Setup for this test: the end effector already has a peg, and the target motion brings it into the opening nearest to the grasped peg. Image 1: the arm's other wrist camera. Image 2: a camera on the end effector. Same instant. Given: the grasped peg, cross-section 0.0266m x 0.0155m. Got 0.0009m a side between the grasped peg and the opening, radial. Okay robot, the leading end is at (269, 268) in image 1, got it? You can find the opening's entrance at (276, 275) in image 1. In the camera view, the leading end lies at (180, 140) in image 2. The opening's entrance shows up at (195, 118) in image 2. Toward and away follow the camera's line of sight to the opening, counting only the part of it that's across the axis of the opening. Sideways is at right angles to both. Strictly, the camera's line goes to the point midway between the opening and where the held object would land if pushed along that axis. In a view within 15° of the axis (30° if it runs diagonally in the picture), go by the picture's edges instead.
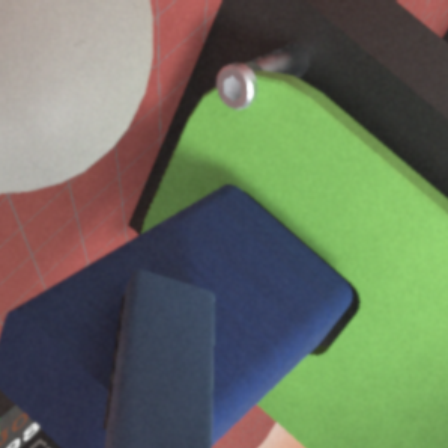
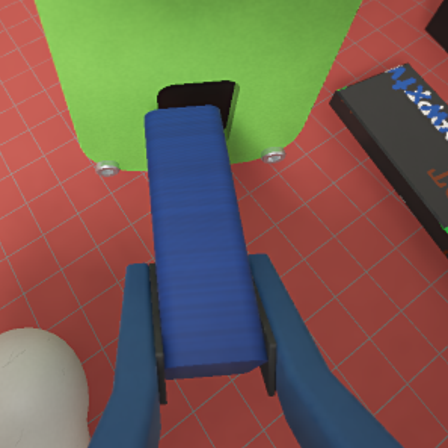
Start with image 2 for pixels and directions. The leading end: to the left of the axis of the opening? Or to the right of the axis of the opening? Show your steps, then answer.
Leading end at (180, 140), opening at (195, 118)
Gap along the axis ≈ 4.8 mm
Pushed straight in, it lands at (178, 121)
Its miss has a component of 17.9 px left
Scale that way ≈ 4.46 px/mm
Offset = 17.9 / 4.46 = 4.0 mm
Answer: Left
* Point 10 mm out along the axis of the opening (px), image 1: (242, 301)
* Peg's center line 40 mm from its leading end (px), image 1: (98, 399)
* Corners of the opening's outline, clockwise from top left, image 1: (232, 179), (369, 298), (316, 363), (193, 254)
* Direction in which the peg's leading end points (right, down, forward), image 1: [0.54, -0.50, 0.67]
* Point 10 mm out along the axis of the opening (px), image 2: (202, 159)
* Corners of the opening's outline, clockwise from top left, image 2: (156, 85), (242, 78), (227, 145), (158, 151)
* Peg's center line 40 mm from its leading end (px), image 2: (207, 345)
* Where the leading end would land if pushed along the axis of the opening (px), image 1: (285, 256)
